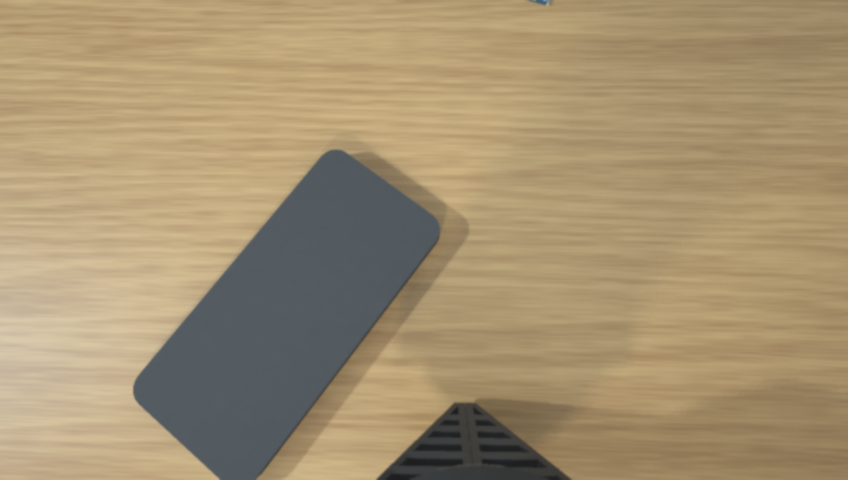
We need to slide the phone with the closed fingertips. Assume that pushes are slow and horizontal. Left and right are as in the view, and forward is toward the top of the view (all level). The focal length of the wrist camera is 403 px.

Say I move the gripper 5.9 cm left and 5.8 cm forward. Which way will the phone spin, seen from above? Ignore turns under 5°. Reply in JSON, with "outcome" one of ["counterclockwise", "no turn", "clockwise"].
{"outcome": "counterclockwise"}
